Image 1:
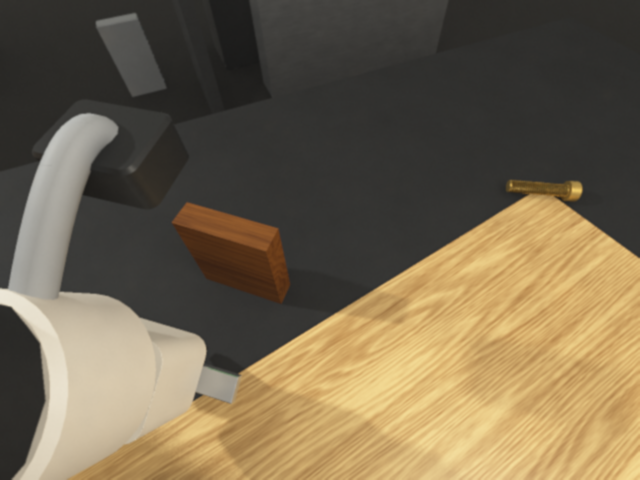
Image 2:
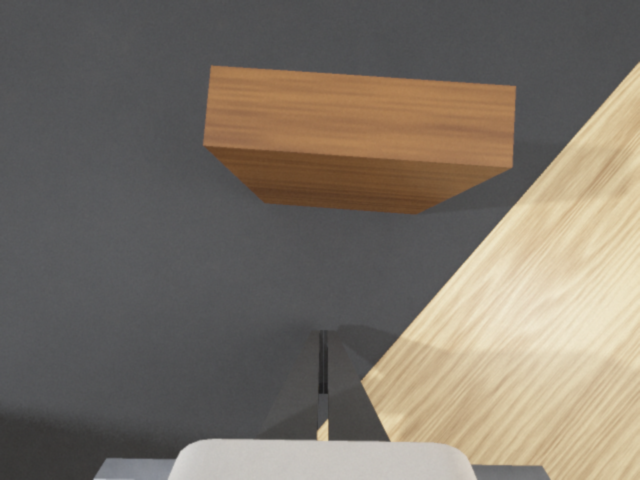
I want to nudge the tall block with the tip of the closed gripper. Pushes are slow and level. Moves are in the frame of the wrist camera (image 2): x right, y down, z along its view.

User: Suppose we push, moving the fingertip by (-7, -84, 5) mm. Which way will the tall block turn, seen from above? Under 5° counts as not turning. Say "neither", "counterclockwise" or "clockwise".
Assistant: clockwise
